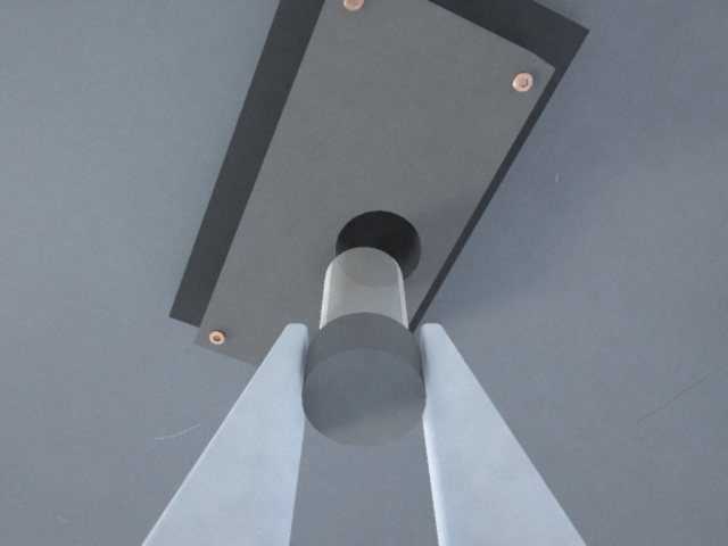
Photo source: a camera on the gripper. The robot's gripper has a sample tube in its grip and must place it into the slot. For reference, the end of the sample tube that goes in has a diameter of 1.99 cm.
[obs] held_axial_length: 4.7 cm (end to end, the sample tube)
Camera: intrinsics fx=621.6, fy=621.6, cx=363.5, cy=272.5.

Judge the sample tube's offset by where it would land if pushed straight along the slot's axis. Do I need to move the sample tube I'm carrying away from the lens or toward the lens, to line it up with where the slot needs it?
I need to move it toward the lens.
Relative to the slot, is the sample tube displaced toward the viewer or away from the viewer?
Away from the viewer
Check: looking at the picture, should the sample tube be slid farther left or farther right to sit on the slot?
Farther right
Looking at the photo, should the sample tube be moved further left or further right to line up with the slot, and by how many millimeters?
Further right, 4 mm
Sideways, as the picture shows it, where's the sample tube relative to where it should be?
Too far left
